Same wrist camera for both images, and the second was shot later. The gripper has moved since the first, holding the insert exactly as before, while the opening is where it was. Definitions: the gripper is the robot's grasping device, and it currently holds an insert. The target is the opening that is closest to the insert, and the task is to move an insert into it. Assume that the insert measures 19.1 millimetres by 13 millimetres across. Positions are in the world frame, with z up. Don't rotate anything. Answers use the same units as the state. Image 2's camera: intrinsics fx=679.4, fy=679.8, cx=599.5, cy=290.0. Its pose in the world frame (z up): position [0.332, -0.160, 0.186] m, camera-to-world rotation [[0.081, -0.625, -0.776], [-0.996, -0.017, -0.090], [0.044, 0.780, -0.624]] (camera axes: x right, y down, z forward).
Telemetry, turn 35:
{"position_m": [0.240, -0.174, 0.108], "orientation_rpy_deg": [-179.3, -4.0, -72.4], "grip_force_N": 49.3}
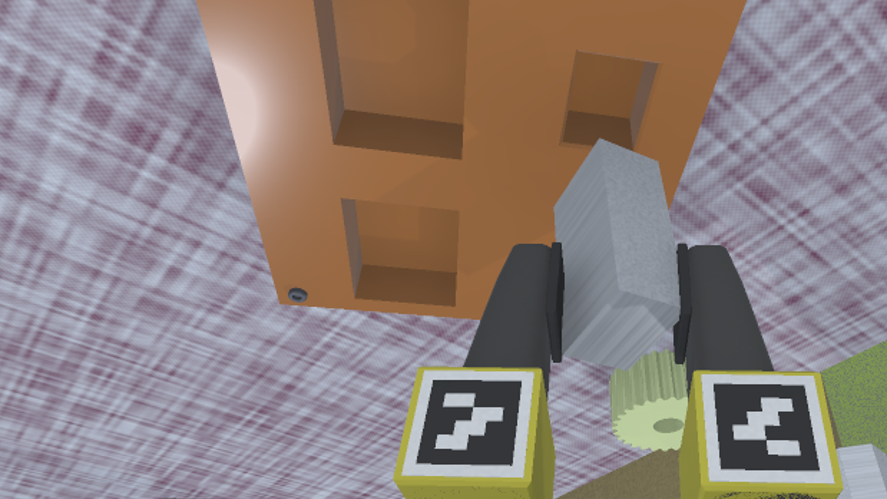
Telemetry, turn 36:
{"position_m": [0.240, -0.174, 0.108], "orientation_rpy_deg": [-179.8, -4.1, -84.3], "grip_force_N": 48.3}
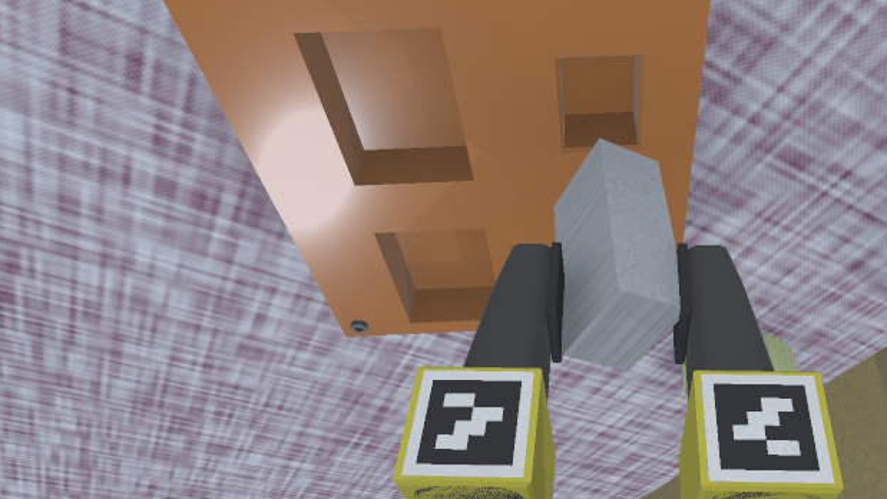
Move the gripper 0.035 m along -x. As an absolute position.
[0.205, -0.174, 0.108]
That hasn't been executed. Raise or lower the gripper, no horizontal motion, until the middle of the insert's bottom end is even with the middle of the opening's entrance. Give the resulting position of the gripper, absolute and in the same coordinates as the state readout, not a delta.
[0.240, -0.174, 0.093]
